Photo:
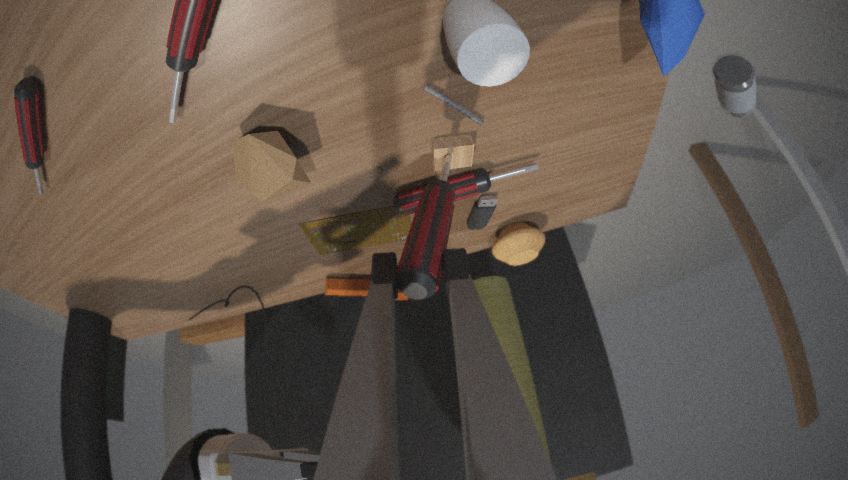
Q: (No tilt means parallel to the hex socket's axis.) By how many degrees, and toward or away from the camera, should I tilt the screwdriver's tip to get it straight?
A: 23.0 degrees, toward the camera.
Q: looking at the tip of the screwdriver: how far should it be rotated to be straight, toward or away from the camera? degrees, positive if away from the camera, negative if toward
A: -23.0°
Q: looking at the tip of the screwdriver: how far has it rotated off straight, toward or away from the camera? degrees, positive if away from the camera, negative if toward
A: +23.0°
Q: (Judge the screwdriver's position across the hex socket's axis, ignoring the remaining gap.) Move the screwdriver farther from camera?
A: Yes
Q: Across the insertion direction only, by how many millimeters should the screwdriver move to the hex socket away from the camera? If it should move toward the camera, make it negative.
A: +2 mm
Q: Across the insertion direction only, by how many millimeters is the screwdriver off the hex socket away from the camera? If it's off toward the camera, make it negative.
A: -2 mm
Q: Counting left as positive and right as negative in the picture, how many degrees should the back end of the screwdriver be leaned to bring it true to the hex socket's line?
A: -14.2°
